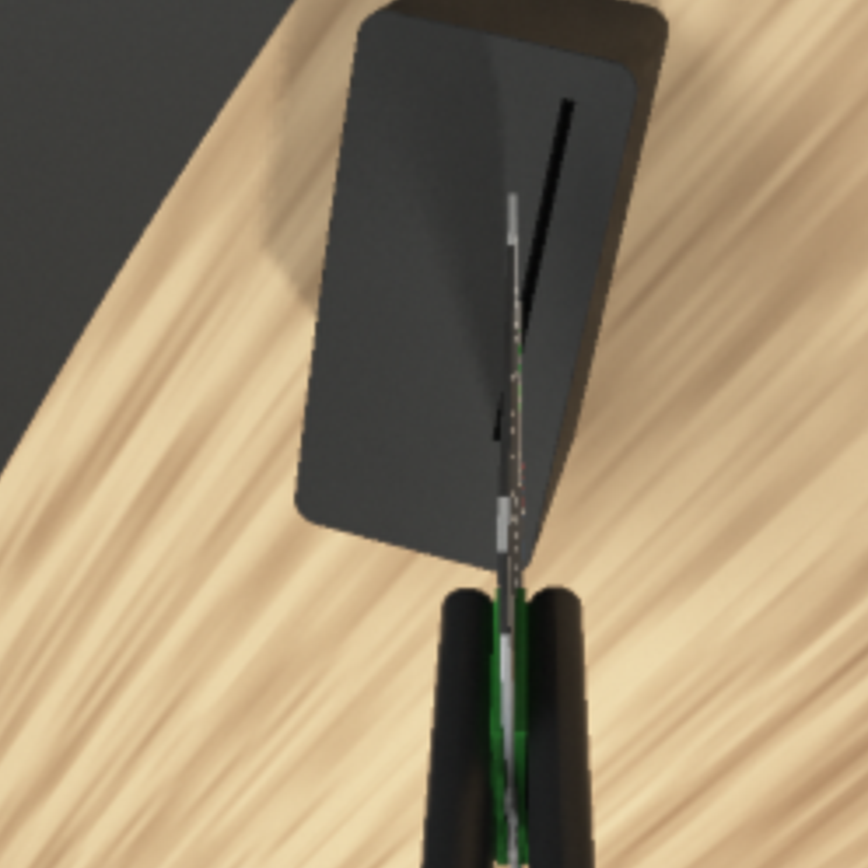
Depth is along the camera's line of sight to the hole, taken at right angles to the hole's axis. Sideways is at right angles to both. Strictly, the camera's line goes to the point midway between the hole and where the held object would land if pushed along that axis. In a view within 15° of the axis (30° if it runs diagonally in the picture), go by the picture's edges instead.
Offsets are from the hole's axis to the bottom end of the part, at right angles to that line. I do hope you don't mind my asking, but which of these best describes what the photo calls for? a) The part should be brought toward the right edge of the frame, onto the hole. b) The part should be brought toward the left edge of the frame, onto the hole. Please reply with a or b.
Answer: b

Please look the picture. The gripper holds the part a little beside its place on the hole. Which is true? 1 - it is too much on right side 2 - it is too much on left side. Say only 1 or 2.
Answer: 1

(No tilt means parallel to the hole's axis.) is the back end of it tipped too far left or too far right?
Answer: right

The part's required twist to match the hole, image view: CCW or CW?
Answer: CW

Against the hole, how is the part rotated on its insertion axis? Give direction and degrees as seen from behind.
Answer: Anticlockwise 12°

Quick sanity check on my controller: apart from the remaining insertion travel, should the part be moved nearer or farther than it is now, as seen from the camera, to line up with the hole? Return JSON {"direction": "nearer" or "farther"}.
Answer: {"direction": "nearer"}

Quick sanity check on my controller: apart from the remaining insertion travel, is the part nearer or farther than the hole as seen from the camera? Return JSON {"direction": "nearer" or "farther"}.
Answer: {"direction": "farther"}
